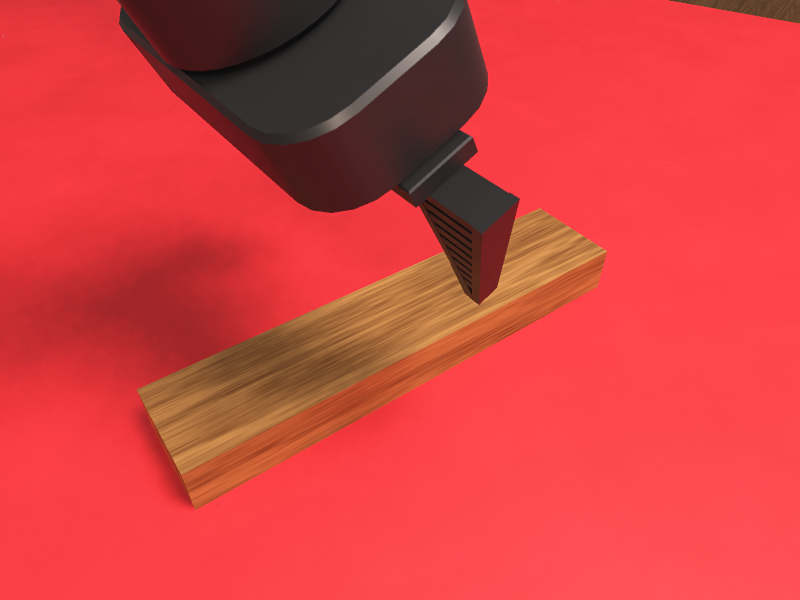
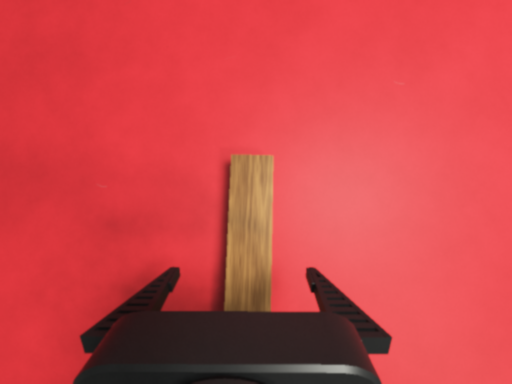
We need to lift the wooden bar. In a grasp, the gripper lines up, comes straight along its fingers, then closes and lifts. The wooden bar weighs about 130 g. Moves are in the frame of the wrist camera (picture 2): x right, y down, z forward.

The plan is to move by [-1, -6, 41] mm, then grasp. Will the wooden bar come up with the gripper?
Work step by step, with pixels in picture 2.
Open fingertips: [193, 250] and [295, 250]
Their height above the table: 31 mm
Way in: clear.
Between the pads: nothing. They close 8 mm short of it.
Answer: No.
